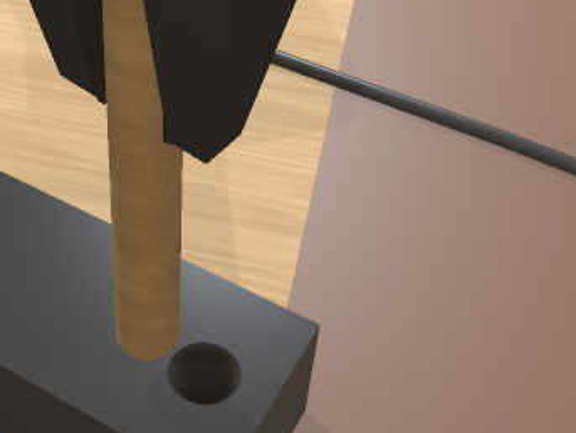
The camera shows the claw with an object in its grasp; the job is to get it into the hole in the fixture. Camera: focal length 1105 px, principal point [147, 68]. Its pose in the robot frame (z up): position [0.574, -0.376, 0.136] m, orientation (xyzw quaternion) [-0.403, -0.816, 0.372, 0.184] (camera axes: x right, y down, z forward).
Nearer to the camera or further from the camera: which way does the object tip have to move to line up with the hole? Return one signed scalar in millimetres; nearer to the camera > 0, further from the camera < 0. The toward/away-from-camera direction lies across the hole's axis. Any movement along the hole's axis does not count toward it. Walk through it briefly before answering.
Bottom at [147, 337], hole at [204, 373]
Gap along the axis ≈ 6.5 mm
Pushed straight in, it lands at [147, 363]
Its miss has a component of 7.7 px further from the camera
Scale that way ≈ 5.78 px/mm
Offset = 7.7 / 5.78 = 1.3 mm
Answer: 1.3
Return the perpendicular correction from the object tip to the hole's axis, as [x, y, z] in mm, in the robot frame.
[-3.7, 7.7, 0.0]
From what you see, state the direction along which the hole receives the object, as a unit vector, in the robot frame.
[0.00, 0.00, -1.00]
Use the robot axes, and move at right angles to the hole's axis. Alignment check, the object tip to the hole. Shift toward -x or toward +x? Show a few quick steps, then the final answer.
Move to the right ≈ 8.4 mm, along [-0.57, 0.82, 0.00]
Move further from the camera ≈ -1.3 mm, along [-0.82, -0.57, 0.00]
x: 8.4 × -0.57 + -1.3 × -0.82 = -3.7 mm
Answer: -x
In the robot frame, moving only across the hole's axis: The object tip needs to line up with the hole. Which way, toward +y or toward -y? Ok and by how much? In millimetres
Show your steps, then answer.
Move to the right ≈ 8.4 mm, along [-0.57, 0.82, 0.00]
Move further from the camera ≈ -1.3 mm, along [-0.82, -0.57, 0.00]
y: 8.4 × 0.82 + -1.3 × -0.57 = 7.6 mm
Answer: +y, 7.6 mm
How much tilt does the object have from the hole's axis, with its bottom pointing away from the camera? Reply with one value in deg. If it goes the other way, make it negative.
0
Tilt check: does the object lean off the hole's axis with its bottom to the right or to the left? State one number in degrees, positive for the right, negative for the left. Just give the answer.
0
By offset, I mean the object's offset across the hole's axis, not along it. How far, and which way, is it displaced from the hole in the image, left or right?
8.4 mm left
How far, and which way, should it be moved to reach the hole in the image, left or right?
8.4 mm right
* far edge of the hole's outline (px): [204, 345]
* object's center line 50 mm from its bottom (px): [144, 80]
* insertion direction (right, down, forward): [0.00, 0.75, 0.66]
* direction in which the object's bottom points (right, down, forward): [0.01, 0.76, 0.65]
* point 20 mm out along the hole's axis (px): [209, 289]
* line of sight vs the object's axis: 36 degrees
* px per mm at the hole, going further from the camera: 5.8
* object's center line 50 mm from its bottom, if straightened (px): [147, 81]
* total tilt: 0 degrees
